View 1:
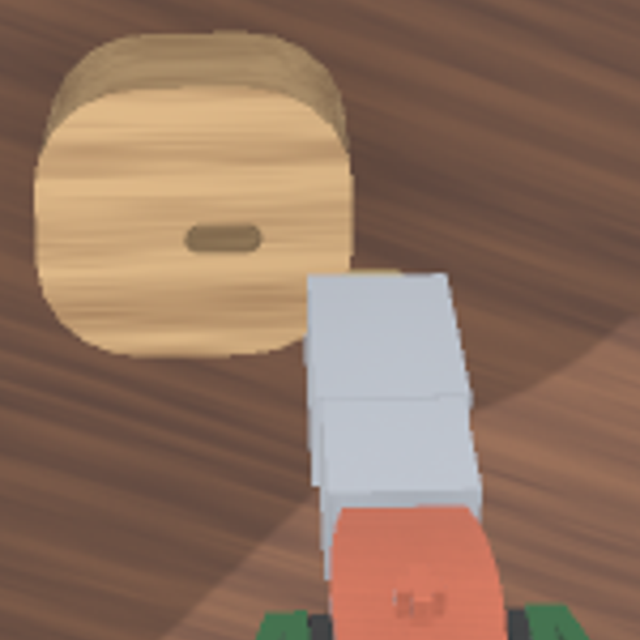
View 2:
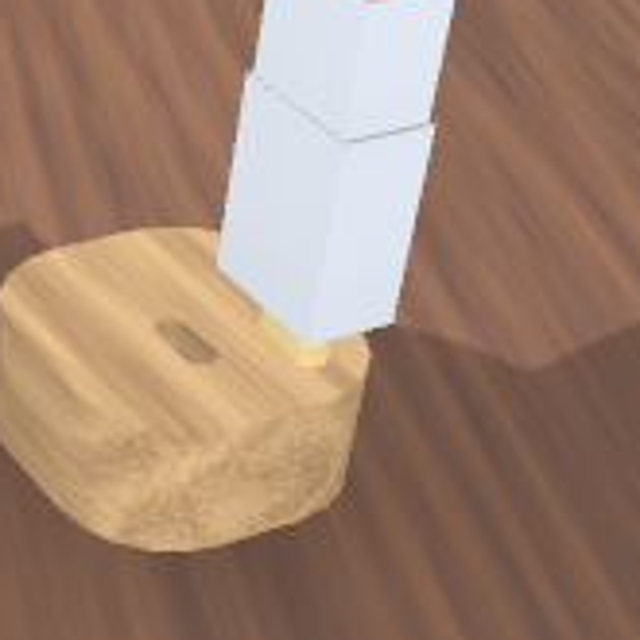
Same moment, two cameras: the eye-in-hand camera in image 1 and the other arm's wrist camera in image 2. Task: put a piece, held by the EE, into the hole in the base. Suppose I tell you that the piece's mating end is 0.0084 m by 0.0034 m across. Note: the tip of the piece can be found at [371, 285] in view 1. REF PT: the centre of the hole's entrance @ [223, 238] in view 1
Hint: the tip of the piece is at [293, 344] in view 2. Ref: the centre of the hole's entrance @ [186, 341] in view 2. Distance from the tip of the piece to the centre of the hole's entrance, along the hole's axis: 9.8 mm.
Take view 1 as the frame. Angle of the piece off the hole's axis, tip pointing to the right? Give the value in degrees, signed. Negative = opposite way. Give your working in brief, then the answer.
Tip at [371, 285]
30 mm back along its center line: [395, 472]
If it were straight, that would be at [395, 471]
The difference has a component of 0.1 px to the right
At about 11.24 px/mm, that's 0.1 / 11.24 = 0.0 mm
Its back end leans asin(0.0 / 30) = 0° that way
So: 0

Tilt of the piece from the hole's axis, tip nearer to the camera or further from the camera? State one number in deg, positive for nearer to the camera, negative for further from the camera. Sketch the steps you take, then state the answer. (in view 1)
If it were straight, the piece would be seen about 32° from end-on
It's seen about 33° from end-on
Its back end leans 33 - 32 = 1° further from the camera, so its tip points nearer to the camera
So: 1

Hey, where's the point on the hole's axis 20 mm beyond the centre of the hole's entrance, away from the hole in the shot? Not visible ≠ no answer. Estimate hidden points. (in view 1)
[219, 344]

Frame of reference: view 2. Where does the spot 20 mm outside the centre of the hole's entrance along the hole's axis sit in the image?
[212, 169]

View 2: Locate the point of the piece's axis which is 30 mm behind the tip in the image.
[347, 52]

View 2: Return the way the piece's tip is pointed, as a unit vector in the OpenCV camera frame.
[-0.06, 0.83, 0.56]

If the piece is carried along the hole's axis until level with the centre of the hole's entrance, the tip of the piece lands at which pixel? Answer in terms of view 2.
[278, 428]

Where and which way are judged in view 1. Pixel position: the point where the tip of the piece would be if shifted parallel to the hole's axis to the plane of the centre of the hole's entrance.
[365, 236]

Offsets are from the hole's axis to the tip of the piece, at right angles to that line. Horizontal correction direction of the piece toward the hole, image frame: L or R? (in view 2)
L

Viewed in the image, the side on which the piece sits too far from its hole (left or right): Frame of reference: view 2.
Right
